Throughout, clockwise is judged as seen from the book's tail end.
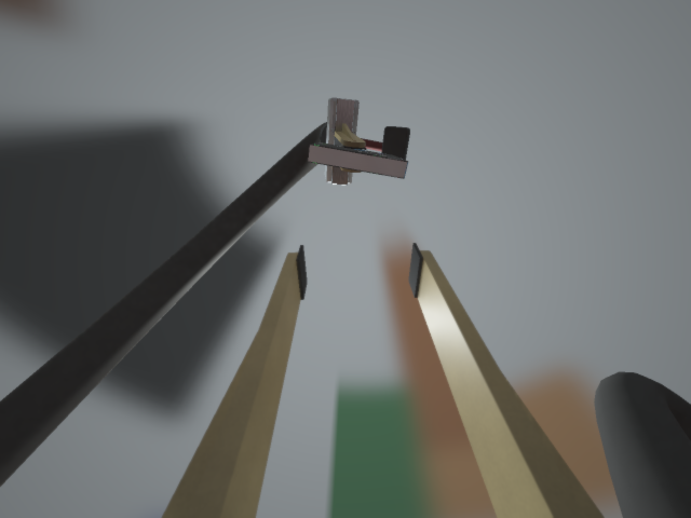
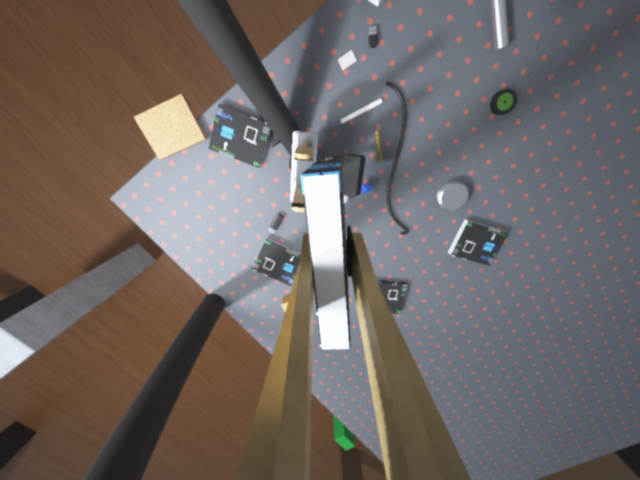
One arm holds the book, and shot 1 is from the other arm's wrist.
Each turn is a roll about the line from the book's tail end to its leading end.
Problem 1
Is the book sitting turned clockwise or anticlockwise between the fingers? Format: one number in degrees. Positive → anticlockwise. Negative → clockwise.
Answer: 4
